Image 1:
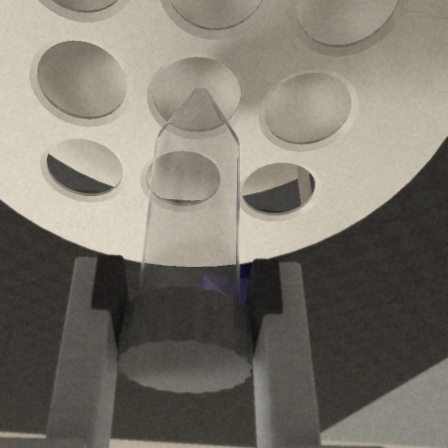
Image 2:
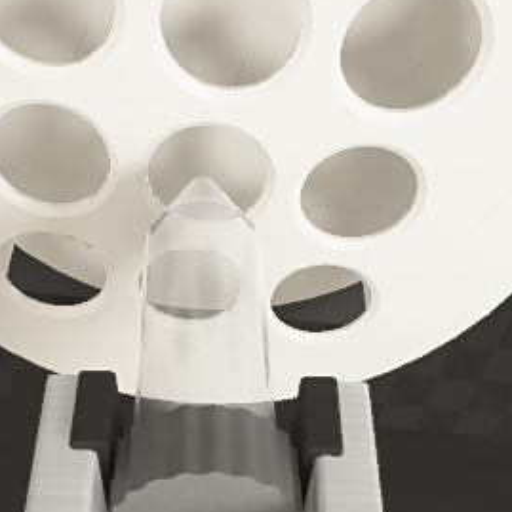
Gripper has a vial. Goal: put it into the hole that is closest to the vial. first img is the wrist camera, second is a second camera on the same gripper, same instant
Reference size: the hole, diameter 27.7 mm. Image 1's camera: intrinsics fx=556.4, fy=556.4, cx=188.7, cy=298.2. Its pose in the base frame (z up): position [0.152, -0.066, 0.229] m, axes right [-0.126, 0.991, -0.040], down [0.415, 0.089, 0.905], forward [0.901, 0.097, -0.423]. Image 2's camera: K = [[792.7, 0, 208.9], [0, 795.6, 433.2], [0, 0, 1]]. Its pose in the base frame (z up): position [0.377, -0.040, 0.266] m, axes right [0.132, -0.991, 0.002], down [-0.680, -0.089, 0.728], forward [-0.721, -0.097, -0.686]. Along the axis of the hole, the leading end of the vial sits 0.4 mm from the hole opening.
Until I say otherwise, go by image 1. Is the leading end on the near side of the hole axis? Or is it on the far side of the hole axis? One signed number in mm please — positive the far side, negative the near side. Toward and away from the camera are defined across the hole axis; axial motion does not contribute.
-2

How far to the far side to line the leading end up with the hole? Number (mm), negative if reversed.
2

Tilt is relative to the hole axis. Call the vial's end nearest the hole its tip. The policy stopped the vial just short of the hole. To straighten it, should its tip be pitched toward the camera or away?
Its tip should be pitched away from the camera.

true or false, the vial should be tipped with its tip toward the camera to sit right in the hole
false

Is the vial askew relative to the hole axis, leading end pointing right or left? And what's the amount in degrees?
2° right

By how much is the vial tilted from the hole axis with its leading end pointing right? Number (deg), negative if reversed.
2
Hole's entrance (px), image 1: (197,99)
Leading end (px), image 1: (200,96)
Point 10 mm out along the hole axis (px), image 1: (196,120)
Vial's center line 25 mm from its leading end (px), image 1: (197,154)
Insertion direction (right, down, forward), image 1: [0.02, -0.83, 0.56]
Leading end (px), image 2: (202,188)
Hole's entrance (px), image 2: (206,181)
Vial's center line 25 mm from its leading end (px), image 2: (202,258)
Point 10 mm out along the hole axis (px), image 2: (205,210)
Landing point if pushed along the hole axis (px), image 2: (202,187)
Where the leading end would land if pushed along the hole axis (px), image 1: (200,95)
